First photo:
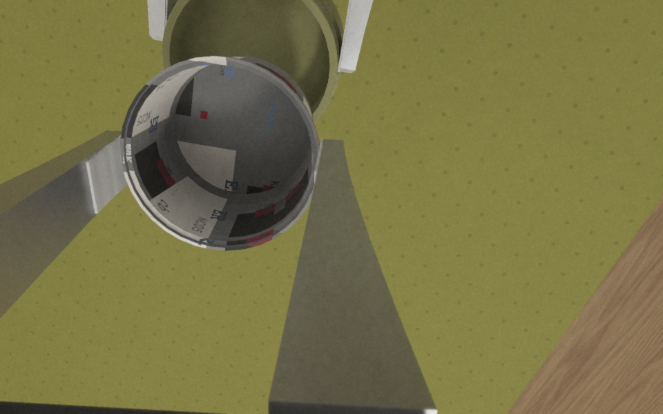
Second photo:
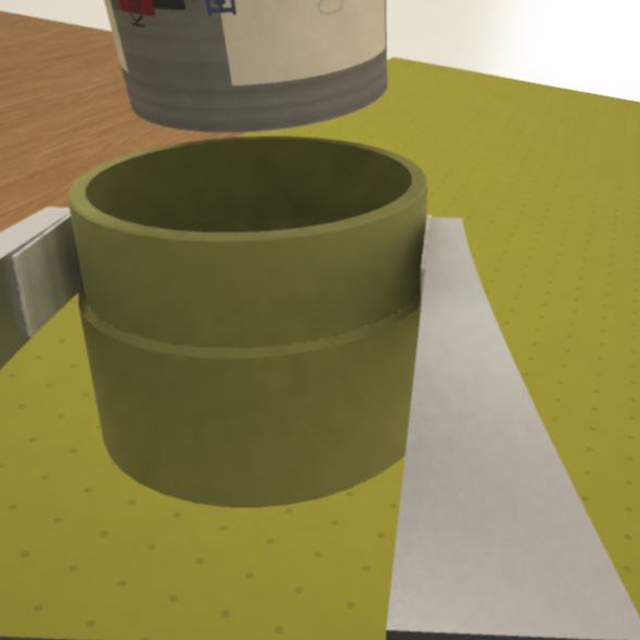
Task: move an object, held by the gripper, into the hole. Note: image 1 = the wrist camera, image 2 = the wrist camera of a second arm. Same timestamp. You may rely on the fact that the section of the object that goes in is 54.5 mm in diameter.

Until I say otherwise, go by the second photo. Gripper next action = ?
Swing the object's tail end 3.5° right and 5.3° farther from the camera, pivoting on its leading end. Move the object 22.0 mm closer to the camera. Then slide it straight in.
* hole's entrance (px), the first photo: [249, 64]
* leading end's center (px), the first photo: [243, 128]
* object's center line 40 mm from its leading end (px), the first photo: [225, 153]
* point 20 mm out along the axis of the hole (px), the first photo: [239, 74]
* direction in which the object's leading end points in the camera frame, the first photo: [-0.01, -0.34, 0.94]
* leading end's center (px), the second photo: [261, 89]
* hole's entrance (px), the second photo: [253, 177]
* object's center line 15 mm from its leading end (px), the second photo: [252, 17]
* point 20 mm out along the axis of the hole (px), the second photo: [245, 74]
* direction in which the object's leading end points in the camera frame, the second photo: [0.03, 0.85, 0.53]
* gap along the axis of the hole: 13.0 mm
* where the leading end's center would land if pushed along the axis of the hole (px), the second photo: [265, 149]
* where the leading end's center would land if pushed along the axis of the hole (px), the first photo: [249, 119]
